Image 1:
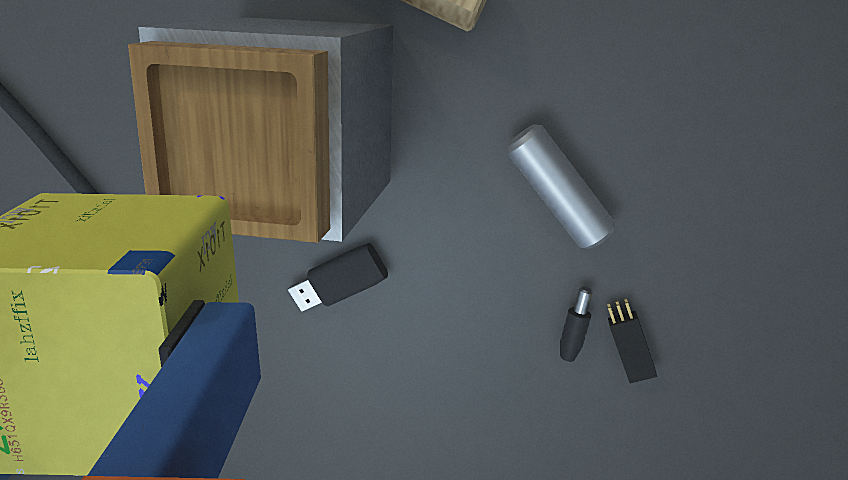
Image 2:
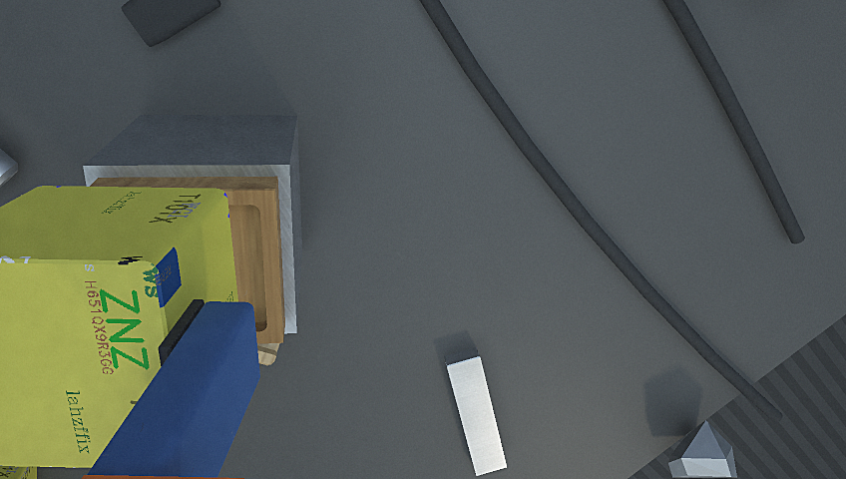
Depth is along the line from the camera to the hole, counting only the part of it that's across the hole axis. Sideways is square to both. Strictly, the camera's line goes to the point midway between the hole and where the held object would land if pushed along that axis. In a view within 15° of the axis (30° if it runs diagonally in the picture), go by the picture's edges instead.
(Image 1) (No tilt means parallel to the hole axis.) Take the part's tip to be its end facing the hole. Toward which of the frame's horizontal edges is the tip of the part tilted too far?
Toward the top edge

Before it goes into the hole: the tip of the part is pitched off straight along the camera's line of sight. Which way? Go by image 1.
Away from the lens

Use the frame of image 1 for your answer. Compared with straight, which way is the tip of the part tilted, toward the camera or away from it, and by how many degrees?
Away from the camera, 7°

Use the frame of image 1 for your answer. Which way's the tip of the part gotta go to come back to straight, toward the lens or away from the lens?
Toward

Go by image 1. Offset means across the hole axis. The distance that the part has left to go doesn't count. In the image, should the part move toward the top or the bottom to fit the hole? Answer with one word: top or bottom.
top

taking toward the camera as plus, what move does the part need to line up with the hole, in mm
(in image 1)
+12 mm

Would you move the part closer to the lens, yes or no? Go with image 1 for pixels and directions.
Yes

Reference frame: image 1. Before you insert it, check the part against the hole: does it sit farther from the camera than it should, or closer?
Farther
